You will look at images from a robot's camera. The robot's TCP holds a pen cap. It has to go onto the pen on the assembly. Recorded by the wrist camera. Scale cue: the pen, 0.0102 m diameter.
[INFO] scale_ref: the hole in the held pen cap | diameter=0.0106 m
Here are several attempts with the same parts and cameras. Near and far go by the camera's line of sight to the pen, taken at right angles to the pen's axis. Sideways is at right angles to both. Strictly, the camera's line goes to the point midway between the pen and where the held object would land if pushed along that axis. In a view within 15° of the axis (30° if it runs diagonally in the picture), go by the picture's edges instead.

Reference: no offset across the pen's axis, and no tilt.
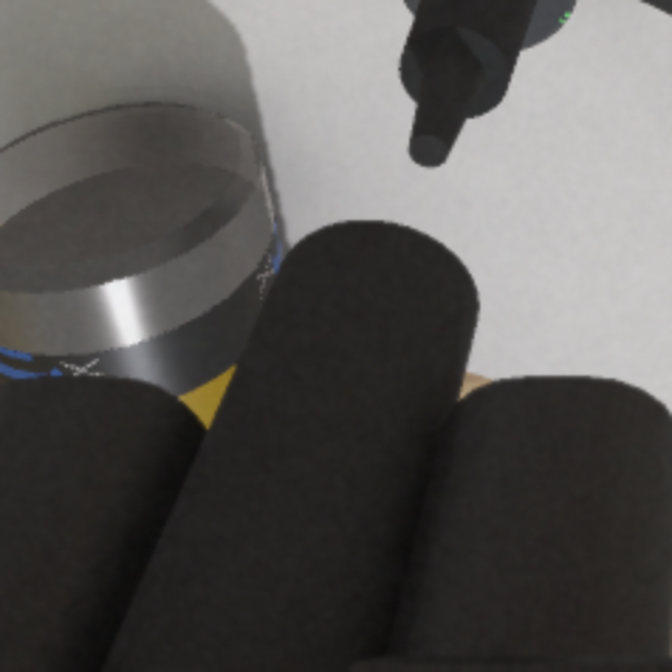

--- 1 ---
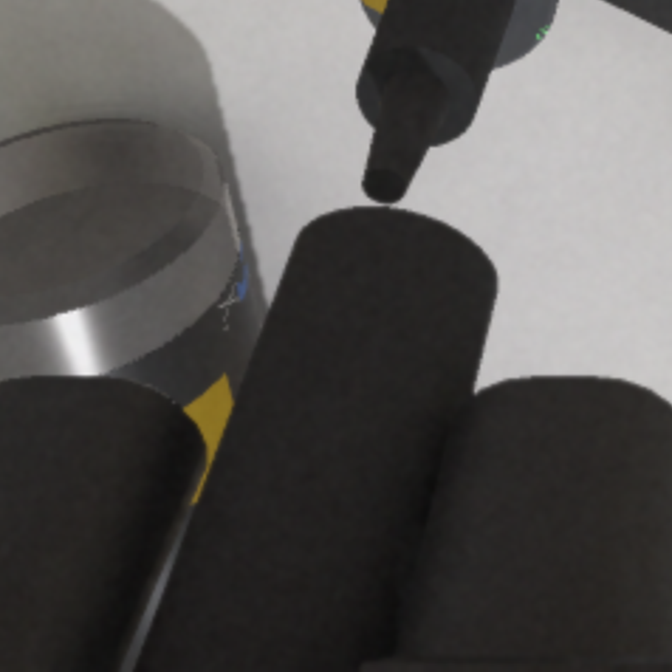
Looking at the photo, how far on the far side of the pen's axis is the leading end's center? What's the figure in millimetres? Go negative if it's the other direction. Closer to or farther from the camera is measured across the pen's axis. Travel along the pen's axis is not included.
0.2
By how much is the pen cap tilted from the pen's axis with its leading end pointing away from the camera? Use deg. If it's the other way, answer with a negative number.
-15

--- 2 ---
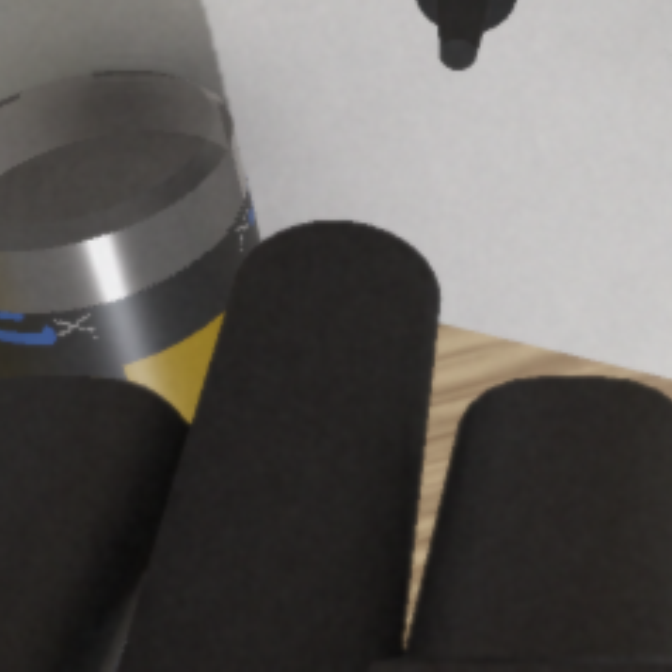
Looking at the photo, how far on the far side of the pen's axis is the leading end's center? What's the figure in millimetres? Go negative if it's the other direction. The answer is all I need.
3.1
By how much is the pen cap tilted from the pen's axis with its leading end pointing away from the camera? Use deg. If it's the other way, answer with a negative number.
0

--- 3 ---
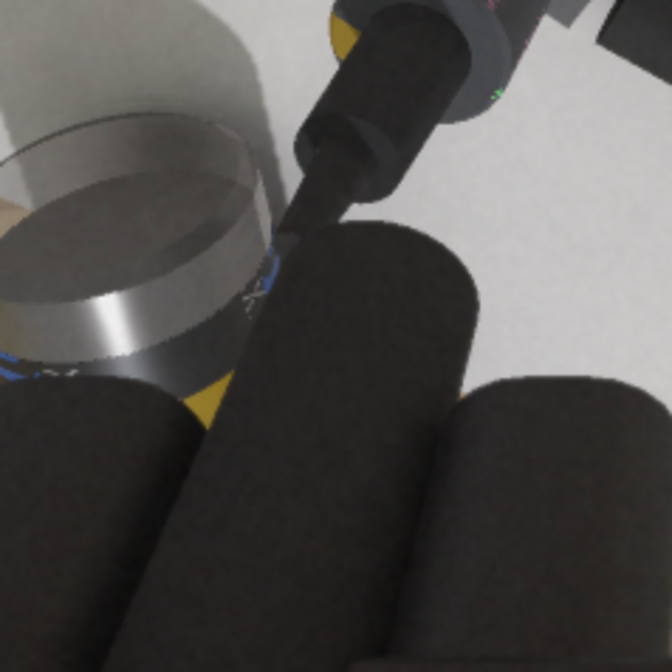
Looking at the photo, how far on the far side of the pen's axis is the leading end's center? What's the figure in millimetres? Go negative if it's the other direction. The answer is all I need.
-10.3
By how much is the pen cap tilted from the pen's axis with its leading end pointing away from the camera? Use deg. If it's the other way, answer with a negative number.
5

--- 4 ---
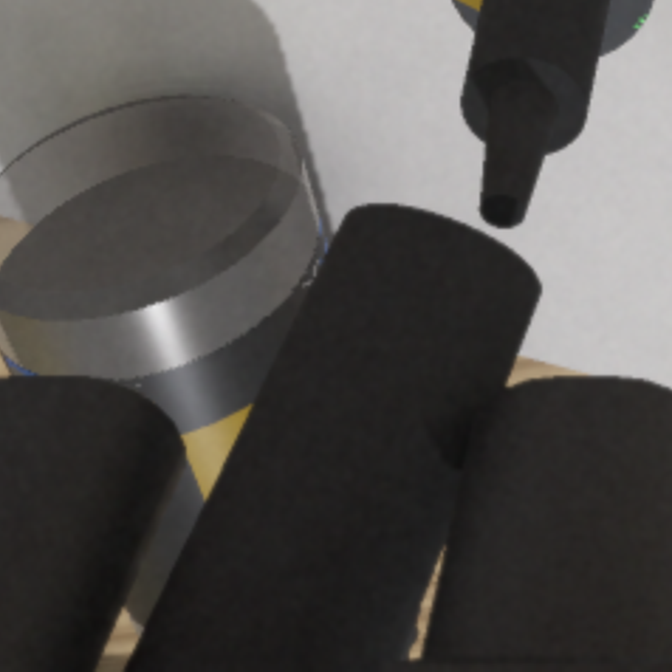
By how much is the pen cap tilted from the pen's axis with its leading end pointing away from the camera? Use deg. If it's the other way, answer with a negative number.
-26

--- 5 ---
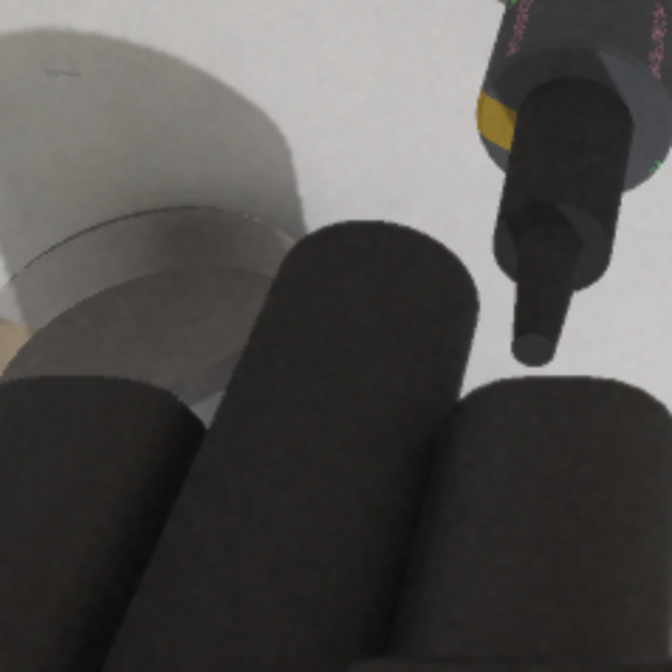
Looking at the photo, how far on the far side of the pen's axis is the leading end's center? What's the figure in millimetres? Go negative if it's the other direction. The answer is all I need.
-4.1
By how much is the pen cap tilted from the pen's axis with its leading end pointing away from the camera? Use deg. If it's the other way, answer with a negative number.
0

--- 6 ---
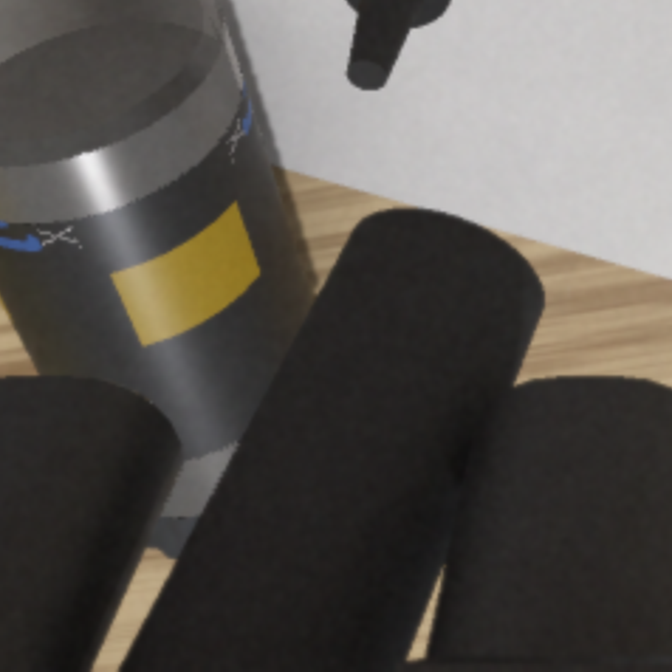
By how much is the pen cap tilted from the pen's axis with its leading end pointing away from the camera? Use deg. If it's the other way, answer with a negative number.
-9

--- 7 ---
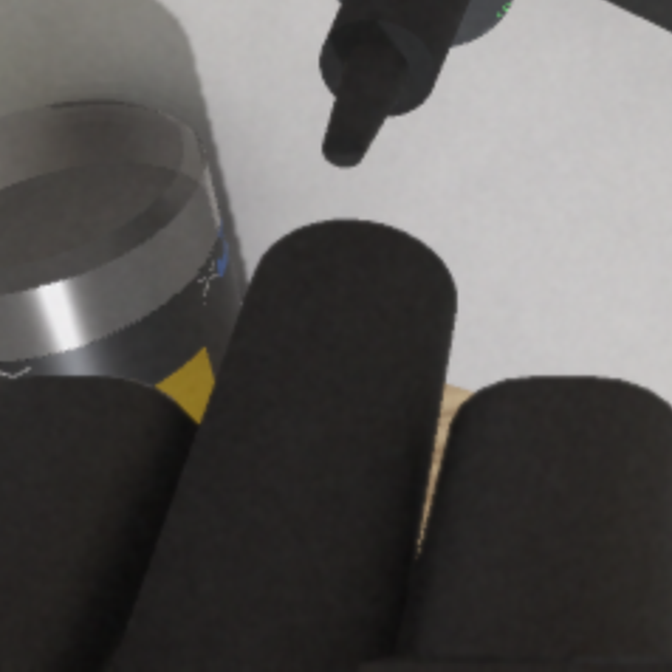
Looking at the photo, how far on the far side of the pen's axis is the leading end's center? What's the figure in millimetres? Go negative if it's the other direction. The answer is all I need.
1.5
